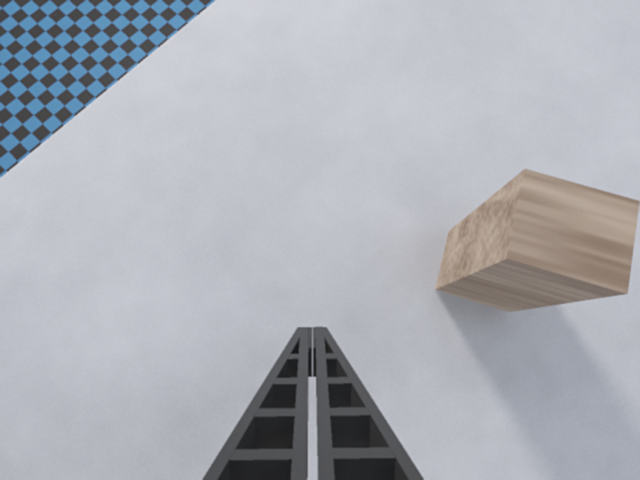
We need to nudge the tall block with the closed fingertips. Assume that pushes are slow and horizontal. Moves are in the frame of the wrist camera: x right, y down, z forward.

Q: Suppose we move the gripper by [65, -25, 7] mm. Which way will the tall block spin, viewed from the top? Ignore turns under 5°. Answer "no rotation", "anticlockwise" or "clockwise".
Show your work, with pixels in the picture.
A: The push goes from [312, 340] to [479, 272].
In the picture, it goes mostly right.
The center of mass is at [515, 254]. Projected to the push's height, it's at [492, 264].
The push's line passes through the center of mass.
Pushing right, through the center of mass, slides it with almost no turn.
Answer: no rotation
